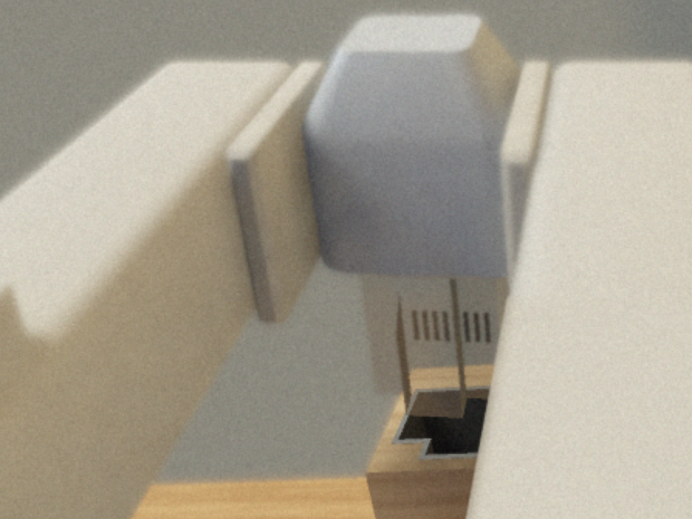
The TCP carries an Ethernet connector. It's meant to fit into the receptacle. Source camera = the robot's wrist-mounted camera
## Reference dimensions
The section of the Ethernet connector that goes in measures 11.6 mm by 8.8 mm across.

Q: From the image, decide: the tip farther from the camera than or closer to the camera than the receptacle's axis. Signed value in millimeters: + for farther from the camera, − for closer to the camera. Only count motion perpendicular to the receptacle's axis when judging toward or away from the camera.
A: -3.2

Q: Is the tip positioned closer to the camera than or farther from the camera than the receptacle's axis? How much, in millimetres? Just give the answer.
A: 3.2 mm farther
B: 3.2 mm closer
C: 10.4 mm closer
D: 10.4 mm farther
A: B

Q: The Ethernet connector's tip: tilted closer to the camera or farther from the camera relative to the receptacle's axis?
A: Farther

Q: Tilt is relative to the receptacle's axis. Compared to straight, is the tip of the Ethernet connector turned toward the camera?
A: No

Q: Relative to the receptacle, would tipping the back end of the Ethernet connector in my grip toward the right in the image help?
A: No

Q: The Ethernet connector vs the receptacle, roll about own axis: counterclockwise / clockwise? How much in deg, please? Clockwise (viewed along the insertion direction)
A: Counterclockwise, 2 deg

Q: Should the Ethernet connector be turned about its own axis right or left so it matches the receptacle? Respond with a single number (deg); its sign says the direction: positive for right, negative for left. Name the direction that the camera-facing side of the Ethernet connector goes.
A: -2
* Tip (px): [446, 371]
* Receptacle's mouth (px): [466, 412]
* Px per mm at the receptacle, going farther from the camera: 6.4
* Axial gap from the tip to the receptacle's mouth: 6.9 mm
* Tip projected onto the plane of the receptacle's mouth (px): [459, 436]
